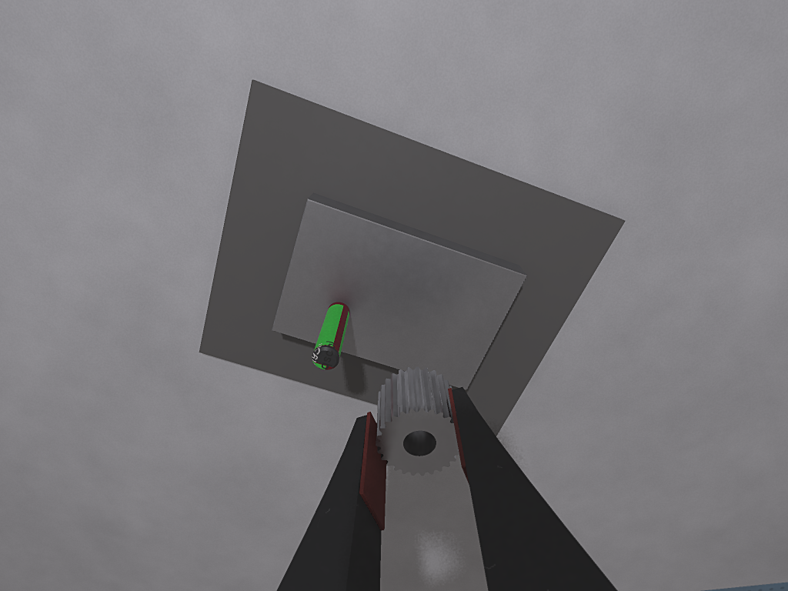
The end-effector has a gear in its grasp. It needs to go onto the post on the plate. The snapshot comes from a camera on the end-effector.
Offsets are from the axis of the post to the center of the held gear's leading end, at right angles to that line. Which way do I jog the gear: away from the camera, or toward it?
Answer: toward

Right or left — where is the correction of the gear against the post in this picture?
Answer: Left

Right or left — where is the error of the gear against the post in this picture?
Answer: Right
